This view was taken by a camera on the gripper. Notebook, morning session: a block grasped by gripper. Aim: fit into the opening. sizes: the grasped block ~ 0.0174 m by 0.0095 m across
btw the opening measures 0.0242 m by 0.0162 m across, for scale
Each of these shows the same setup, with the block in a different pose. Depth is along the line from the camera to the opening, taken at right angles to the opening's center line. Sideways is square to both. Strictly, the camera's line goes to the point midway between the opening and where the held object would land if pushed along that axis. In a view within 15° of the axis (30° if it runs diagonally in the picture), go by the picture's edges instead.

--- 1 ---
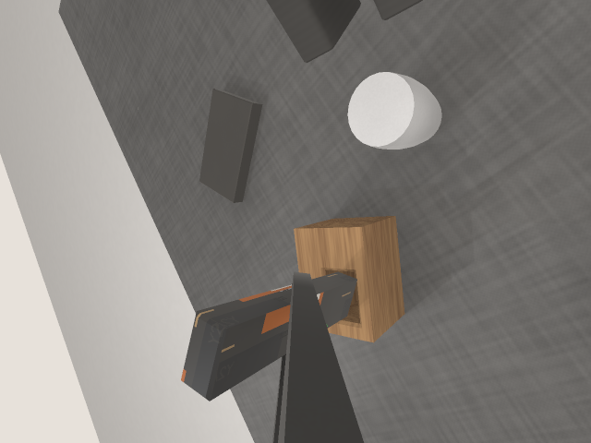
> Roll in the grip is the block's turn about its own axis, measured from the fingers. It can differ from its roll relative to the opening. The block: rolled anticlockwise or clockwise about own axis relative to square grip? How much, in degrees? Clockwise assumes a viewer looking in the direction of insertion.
Clockwise, 1 degree
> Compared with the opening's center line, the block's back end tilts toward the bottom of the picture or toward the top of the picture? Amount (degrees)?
Up, 3 degrees
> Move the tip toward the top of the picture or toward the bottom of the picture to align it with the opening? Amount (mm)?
Down, 1 mm

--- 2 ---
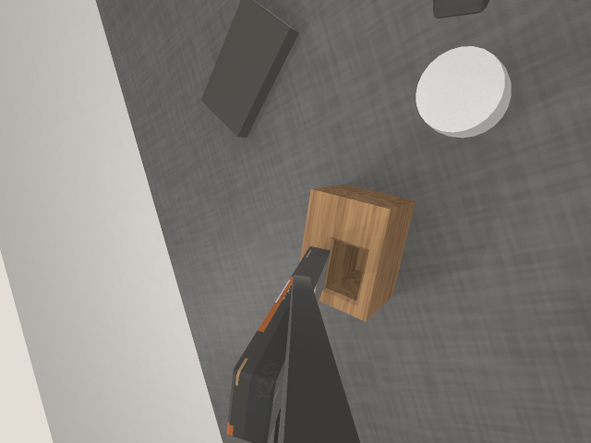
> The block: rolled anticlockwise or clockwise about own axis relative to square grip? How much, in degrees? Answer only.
0 degrees
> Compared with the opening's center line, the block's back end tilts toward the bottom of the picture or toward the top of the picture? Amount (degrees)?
Down, 15 degrees
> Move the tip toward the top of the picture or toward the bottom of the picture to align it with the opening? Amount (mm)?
Down, 8 mm

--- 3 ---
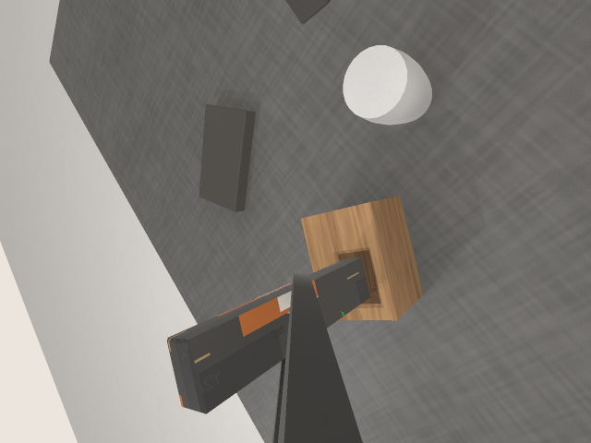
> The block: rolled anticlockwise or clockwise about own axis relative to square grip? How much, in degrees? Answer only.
Anticlockwise, 26 degrees
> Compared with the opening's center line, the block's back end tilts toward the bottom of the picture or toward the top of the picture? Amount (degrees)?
0 degrees
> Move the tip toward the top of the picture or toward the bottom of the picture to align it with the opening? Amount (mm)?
Down, 1 mm

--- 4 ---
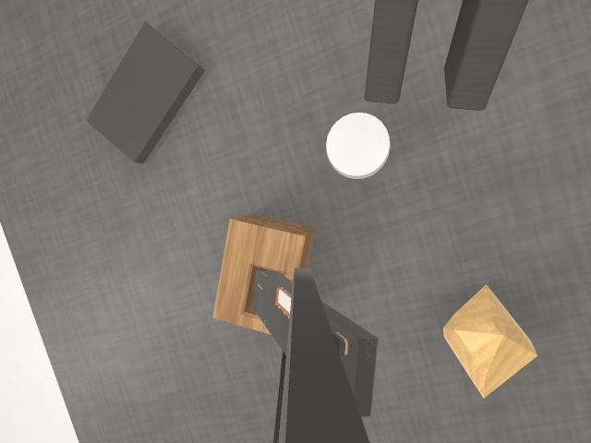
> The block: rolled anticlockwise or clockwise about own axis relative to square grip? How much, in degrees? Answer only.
Clockwise, 2 degrees
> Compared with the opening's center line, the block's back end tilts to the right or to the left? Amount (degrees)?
Right, 30 degrees
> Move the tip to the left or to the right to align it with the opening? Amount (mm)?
Left, 3 mm

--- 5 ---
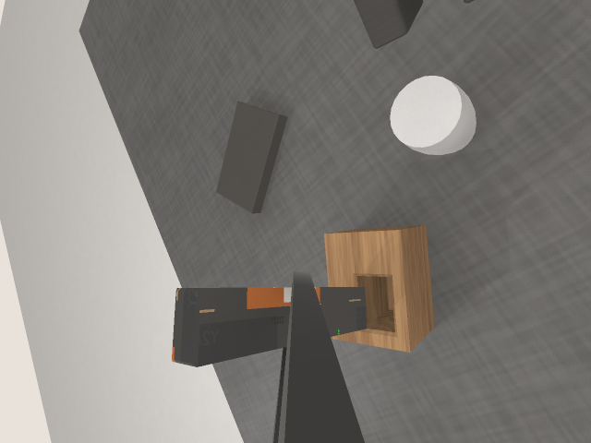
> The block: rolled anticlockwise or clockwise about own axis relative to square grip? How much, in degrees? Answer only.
Anticlockwise, 23 degrees
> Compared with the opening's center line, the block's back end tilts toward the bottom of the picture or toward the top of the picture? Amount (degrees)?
Up, 10 degrees
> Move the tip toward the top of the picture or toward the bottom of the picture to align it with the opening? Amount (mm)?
Down, 2 mm

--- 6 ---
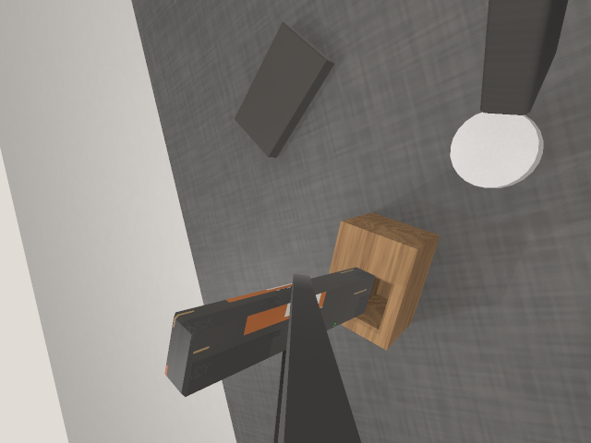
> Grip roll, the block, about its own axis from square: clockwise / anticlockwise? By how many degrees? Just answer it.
Clockwise, 2 degrees
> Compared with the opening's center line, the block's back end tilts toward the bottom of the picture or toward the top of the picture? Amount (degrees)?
Up, 7 degrees
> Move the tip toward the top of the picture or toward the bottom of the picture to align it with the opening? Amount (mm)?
Down, 6 mm
